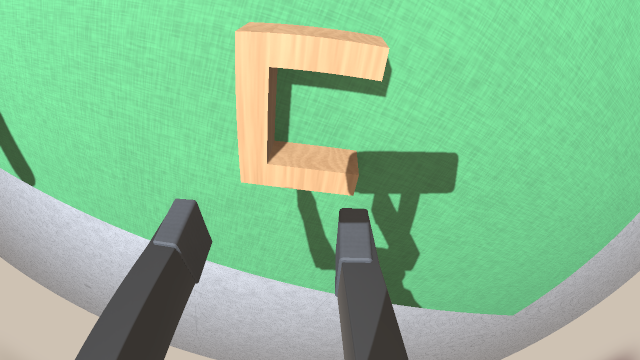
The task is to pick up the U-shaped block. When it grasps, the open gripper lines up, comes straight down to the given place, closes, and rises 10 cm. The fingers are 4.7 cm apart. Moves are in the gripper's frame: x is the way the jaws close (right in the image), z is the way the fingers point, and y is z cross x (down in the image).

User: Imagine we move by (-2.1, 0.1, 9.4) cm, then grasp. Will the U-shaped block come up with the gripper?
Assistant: Yes

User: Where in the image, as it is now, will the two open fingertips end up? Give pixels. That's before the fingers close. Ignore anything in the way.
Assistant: (227, 106) and (301, 106)

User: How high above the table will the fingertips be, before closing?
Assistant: 0.6 cm

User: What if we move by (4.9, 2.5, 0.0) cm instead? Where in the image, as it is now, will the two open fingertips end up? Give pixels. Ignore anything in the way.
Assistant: (339, 270) and (448, 269)

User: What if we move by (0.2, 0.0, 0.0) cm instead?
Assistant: (211, 223) and (343, 231)
